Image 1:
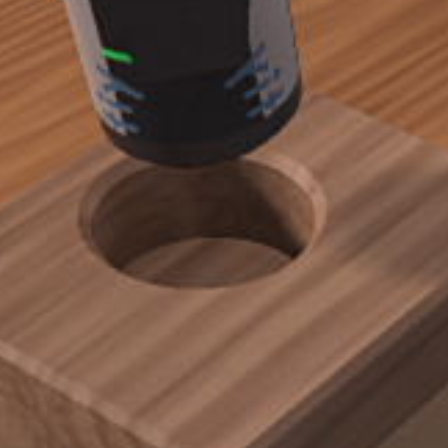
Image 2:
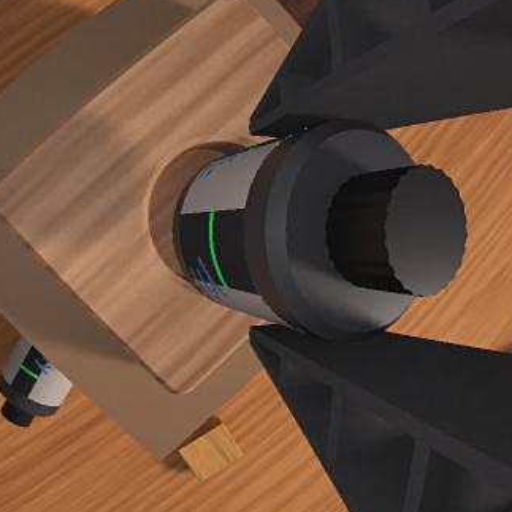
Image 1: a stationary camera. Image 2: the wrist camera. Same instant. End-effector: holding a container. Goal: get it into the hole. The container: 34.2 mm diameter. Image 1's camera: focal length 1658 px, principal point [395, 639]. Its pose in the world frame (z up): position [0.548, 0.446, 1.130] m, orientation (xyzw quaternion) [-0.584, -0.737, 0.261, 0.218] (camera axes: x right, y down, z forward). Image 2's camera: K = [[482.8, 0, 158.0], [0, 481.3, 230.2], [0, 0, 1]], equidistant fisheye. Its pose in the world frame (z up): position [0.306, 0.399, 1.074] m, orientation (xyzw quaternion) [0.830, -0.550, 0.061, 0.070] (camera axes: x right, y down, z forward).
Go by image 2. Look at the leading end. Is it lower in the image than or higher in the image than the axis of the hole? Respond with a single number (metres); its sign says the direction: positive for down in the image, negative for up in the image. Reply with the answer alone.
0.0032
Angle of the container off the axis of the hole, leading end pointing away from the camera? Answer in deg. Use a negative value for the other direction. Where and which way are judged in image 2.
-7
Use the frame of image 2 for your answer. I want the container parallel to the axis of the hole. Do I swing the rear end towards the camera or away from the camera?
towards
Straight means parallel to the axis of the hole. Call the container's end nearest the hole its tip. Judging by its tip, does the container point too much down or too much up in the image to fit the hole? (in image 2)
down
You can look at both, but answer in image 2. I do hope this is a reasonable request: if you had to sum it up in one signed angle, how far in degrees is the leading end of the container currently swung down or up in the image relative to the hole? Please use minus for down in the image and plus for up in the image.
-3°
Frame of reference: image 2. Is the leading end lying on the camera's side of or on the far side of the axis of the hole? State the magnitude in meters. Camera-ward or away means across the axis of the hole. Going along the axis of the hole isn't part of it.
0.0013 m to the camera's side
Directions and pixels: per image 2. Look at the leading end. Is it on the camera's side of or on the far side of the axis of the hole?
camera's side
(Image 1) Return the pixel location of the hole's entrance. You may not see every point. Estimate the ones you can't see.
[202, 210]
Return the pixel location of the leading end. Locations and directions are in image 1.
[203, 109]
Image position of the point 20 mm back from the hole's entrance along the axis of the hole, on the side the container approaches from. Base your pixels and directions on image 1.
[194, 108]
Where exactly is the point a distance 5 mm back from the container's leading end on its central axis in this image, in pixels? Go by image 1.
[197, 84]
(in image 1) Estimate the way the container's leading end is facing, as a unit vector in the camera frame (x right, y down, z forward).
[0.10, 0.58, 0.81]
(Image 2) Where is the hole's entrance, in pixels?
[224, 215]
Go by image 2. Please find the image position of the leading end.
[241, 230]
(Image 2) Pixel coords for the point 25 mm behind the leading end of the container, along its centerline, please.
[306, 230]
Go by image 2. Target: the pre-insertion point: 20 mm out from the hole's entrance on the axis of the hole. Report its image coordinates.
[252, 217]
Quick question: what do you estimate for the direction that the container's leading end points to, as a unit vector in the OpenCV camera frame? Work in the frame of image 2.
[-0.30, 0.00, 0.95]
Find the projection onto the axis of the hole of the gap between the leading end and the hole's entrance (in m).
0.0178
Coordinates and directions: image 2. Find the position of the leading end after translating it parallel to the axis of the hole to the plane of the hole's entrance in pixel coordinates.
[218, 227]
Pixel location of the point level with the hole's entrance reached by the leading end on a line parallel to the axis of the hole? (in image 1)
[210, 199]
